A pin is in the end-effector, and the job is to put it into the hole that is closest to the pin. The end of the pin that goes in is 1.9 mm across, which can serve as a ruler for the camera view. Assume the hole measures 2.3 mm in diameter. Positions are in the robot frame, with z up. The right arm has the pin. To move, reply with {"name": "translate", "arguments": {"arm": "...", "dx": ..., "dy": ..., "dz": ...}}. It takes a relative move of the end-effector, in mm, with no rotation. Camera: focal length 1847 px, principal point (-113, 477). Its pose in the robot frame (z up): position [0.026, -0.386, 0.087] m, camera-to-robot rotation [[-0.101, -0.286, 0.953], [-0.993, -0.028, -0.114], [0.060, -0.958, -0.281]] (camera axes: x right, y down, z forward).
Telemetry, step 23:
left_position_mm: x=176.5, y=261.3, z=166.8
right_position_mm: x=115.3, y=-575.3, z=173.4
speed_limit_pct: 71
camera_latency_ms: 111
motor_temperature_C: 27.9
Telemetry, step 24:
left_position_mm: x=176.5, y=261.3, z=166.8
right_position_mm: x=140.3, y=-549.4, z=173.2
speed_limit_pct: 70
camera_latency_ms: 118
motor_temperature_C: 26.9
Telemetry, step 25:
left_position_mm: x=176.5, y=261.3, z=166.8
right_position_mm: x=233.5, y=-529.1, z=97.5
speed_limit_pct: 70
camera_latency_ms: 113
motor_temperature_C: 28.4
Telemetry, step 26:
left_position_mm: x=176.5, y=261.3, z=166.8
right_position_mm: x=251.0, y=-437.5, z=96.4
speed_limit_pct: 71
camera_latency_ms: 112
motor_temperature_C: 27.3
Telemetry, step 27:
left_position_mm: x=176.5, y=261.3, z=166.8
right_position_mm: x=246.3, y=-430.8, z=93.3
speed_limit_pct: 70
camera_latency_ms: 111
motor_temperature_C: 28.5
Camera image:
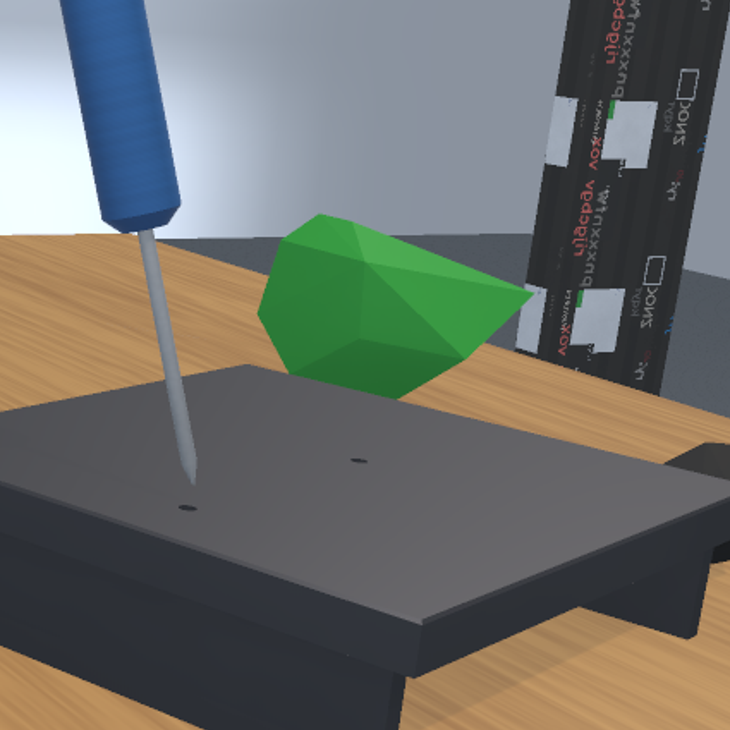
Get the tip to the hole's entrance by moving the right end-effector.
{"name": "translate", "arguments": {"arm": "right", "dx": -1.4, "dy": 0.8, "dz": -2.5}}

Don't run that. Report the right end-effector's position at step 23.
x=115.3, y=-575.3, z=173.4
